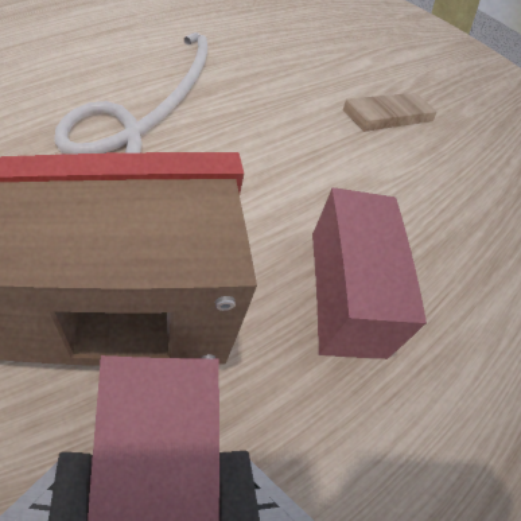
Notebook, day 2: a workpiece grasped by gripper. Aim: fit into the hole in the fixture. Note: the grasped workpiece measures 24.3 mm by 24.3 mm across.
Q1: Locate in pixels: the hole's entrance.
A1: x=116, y=338

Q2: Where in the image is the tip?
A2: x=159, y=371

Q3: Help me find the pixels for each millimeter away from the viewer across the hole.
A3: 1.7

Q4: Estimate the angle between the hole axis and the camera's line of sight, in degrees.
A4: 66 degrees

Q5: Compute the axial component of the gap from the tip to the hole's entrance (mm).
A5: 6.8 mm

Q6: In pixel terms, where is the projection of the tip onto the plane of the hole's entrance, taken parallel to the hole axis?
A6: x=158, y=345

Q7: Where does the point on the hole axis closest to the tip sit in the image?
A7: x=114, y=365

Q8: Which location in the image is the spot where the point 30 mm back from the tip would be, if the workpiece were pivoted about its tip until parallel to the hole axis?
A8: x=160, y=498

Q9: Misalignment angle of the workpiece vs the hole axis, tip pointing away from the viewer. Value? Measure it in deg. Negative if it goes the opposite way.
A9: -7

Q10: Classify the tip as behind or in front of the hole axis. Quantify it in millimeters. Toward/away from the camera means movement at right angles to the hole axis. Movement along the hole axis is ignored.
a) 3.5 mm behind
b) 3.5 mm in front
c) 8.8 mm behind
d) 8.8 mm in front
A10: a

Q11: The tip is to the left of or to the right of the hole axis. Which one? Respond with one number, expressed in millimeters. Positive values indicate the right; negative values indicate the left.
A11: 10.2

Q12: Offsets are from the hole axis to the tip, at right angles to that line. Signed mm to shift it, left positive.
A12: 10.2 mm

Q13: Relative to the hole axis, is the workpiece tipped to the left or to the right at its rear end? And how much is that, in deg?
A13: Left, 2 degrees

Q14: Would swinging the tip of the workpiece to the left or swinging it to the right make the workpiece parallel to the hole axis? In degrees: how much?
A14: Left, 2 degrees
